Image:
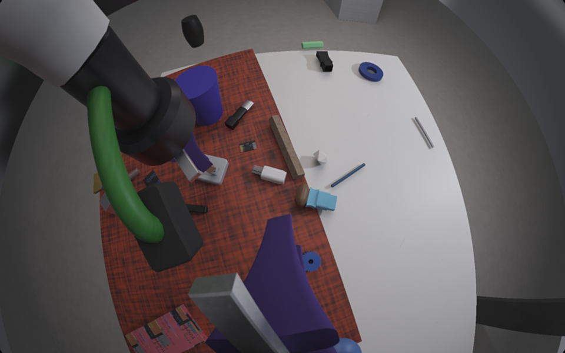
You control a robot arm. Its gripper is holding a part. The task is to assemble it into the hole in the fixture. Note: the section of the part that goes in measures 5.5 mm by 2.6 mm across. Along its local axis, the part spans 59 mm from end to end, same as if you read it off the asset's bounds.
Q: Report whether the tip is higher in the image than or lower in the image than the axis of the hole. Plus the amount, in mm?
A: 2 mm lower
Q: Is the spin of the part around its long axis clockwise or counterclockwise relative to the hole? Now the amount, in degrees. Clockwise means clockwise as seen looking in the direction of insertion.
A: Unclear from this view: somewhere between 72.0° clockwise and 6.0° clockwise. I'd look again from closer, or from another side.
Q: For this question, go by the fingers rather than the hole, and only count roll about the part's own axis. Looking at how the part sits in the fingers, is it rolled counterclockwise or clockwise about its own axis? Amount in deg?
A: Hard to tell from this view: probably between 30.0° clockwise and 35.0° counterclockwise. A closer look or another angle would help.
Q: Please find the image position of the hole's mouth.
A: (214, 170)
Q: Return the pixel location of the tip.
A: (213, 170)
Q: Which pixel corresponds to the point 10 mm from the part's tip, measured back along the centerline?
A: (211, 169)
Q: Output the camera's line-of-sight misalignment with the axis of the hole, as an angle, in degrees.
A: 28.7
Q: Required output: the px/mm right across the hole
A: 0.7
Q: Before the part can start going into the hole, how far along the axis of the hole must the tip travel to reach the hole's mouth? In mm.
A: Hard to tell from this far: about 0 to 19 mm. A closer look would settle it.
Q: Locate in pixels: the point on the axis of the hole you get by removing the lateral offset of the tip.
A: (214, 169)
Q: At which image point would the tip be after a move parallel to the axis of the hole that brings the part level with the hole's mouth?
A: (214, 171)
